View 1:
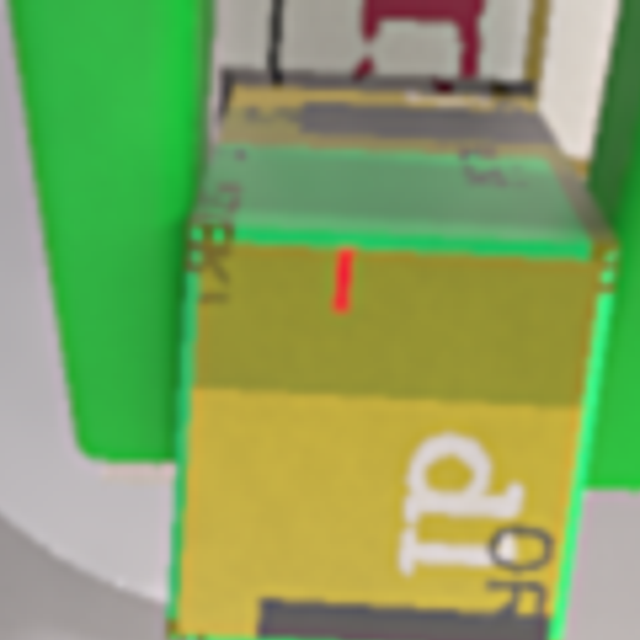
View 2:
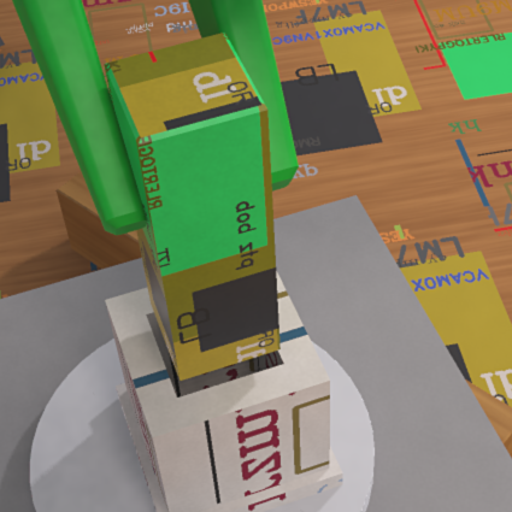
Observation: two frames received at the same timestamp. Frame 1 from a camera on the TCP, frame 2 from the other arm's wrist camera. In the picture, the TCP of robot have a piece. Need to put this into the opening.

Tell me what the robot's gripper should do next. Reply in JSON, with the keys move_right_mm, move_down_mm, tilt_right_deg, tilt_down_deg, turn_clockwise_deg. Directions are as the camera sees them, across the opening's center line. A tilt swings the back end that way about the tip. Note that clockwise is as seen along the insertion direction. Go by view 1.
{"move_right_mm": -0.4, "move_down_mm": 0.0, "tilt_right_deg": 0, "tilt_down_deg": 0, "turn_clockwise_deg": 0}
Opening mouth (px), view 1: [361, 242]
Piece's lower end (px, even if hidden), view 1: [368, 250]
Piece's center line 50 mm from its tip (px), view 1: [379, 422]
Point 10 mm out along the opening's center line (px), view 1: [363, 268]
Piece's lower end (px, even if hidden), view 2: [214, 328]
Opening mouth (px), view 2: [213, 338]
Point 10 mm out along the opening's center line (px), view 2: [209, 304]
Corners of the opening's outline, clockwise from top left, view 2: [145, 314], [247, 284], [284, 363], [177, 397]
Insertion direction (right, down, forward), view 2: [0.05, 0.64, 0.77]
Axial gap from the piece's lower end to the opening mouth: 3 mm
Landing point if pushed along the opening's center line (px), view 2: [215, 338]
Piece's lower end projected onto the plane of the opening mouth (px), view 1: [368, 243]
